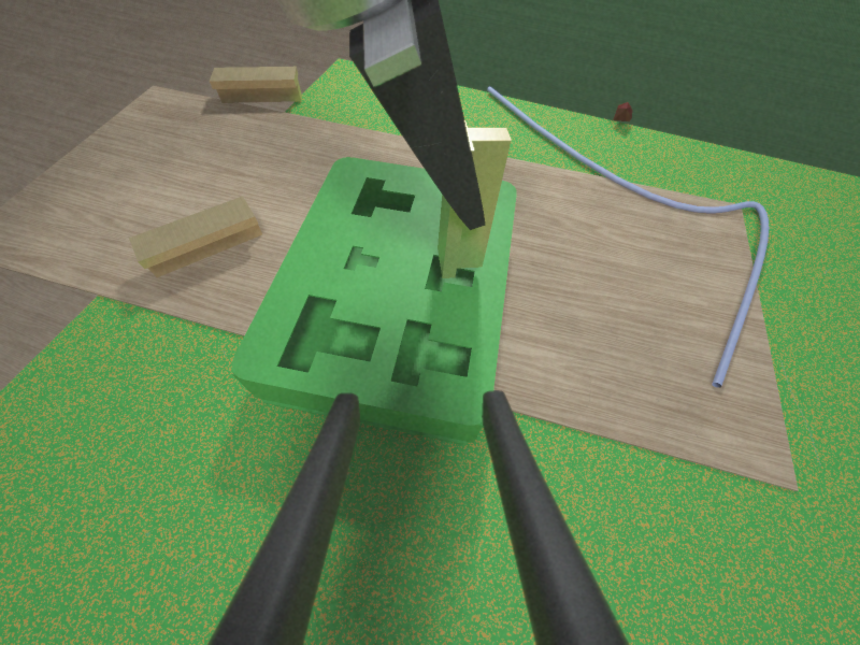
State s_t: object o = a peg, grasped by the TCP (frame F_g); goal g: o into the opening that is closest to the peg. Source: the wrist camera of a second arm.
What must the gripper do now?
Tilt the peg's tail end 4° toward the camera, pivoting on its tip. Twist it 17° clockwise, as seen from its tail end. Shift the peg 5.0 mm left and 4.0 mm toward the camera. Then push it straight in.
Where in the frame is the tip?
(460, 261)
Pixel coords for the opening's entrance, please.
(451, 275)
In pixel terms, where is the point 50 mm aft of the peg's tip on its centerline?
(470, 200)
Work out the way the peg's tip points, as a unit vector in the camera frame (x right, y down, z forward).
[-0.05, 0.58, 0.82]
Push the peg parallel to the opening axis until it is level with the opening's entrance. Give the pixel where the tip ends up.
(459, 271)
